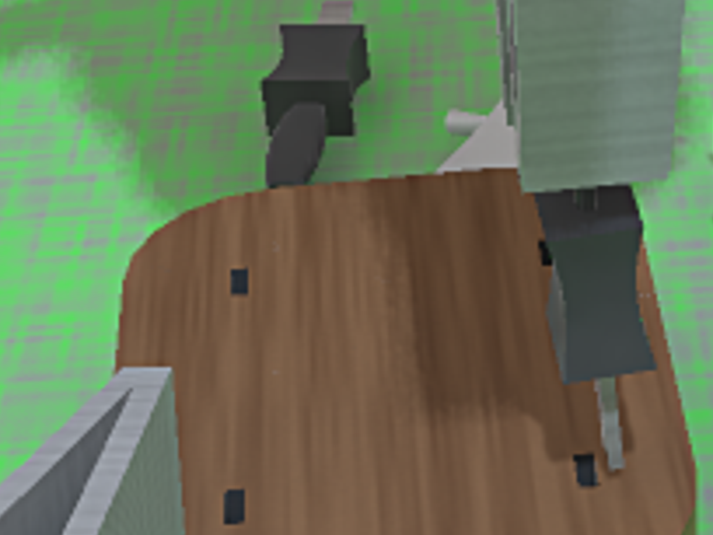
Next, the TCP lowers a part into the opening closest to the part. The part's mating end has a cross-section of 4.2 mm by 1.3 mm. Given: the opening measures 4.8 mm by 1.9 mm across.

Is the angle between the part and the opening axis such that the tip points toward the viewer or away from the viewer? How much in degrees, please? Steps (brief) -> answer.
Tip at [613, 455]
20 mm back along its center line: [593, 273]
If it were straight, that would be at [605, 277]
The difference has a component of 5.7 px away from the viewer
At about 6.77 px/mm, that's 5.7 / 6.77 = 0.8 mm
Its upper end leans asin(0.8 / 20) = 2° that way, so its tip points toward the viewer
=> toward, 2°
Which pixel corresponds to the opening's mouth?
[585, 470]
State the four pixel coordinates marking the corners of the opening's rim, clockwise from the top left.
[572, 454], [593, 452], [599, 486], [578, 488]
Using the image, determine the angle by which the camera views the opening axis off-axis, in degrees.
49°
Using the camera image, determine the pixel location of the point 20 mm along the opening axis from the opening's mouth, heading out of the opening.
[576, 294]
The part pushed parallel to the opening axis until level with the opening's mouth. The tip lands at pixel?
[613, 469]
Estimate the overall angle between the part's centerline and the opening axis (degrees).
4°
